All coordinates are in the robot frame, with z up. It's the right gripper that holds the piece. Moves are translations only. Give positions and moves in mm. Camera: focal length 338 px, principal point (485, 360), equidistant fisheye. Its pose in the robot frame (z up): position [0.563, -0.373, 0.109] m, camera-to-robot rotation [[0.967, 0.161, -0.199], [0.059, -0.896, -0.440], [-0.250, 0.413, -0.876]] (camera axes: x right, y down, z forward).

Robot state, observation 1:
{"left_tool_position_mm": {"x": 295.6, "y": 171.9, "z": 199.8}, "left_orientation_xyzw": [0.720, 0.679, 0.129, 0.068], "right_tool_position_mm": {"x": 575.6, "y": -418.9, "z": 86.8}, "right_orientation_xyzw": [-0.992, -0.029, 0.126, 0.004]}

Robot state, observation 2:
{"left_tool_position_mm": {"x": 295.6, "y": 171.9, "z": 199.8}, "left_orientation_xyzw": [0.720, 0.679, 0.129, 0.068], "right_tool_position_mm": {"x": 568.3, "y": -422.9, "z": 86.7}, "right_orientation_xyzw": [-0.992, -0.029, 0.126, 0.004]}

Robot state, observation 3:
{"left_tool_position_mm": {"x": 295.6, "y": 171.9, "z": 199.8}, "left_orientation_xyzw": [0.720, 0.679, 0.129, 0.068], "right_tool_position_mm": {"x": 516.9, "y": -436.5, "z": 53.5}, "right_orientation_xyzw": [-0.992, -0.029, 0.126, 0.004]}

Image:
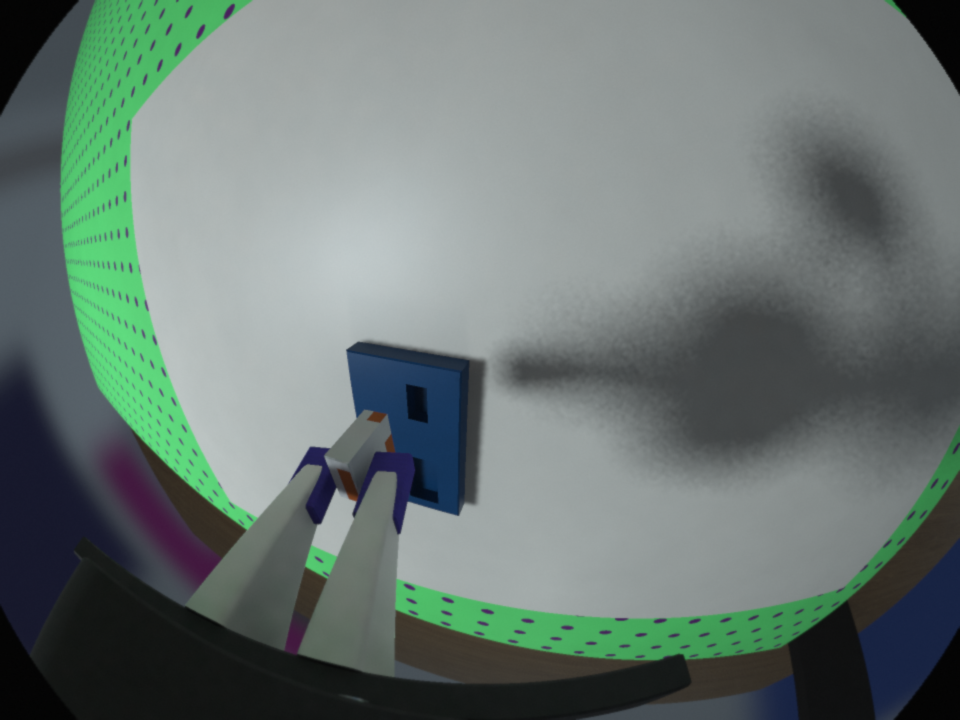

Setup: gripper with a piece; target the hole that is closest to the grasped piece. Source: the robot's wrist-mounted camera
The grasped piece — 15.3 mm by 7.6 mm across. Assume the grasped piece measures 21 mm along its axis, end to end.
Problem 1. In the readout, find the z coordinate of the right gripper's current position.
53.5 mm
